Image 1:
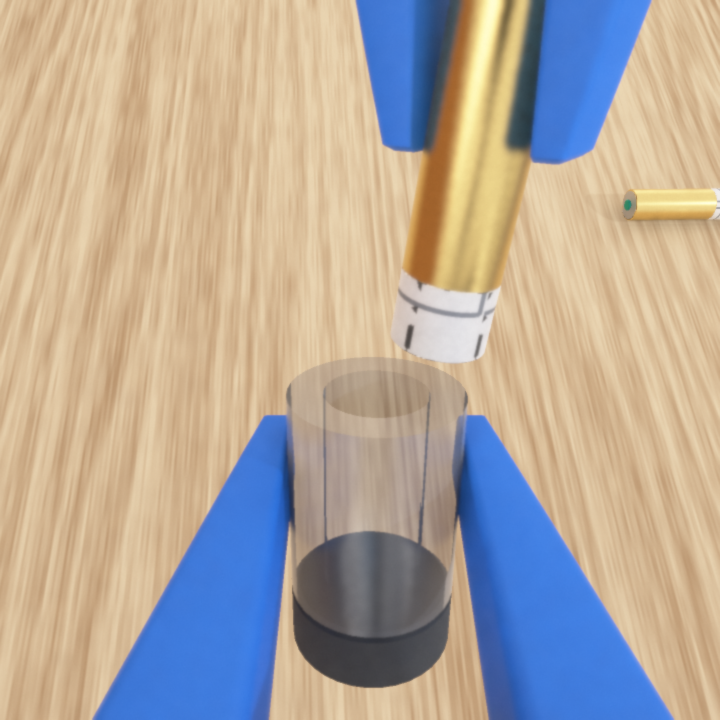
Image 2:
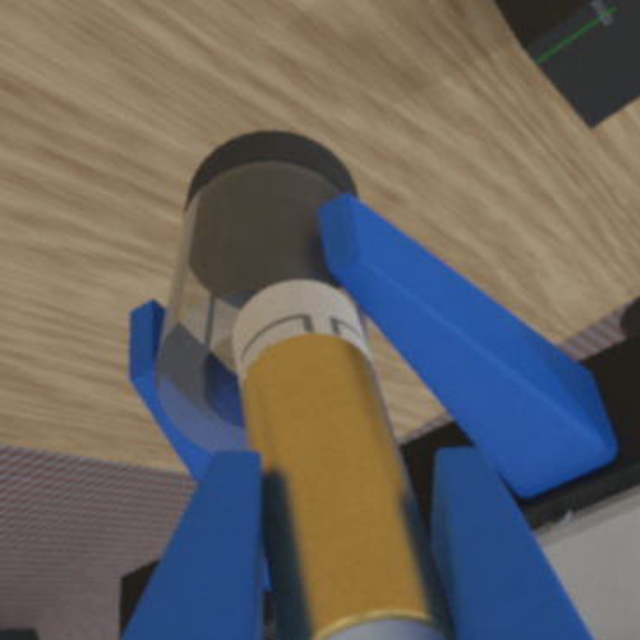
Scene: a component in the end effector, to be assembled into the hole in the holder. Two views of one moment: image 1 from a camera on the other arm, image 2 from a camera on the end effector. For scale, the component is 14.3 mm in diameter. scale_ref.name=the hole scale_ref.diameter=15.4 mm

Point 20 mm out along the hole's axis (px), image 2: (257, 493)
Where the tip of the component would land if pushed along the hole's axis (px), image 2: (296, 308)
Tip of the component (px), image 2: (296, 333)
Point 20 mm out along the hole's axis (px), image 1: (380, 256)

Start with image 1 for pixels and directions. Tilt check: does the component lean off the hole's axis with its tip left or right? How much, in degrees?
Left, 7.5°

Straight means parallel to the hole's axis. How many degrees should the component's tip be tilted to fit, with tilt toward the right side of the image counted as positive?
7.5°
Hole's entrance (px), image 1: (376, 392)
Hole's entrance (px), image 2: (263, 381)
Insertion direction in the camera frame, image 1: [-0.01, 0.92, 0.40]
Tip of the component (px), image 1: (437, 342)
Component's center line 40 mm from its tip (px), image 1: (498, 54)
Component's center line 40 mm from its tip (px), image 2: (355, 587)

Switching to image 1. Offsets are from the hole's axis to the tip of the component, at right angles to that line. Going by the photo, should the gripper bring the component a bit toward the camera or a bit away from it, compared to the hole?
A bit toward the camera, 7 mm.

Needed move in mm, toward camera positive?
7 mm
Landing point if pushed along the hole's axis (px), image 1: (435, 373)

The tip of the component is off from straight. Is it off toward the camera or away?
away

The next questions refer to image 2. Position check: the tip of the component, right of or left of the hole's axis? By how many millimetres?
Right, 4 mm

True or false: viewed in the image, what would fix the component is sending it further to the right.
False
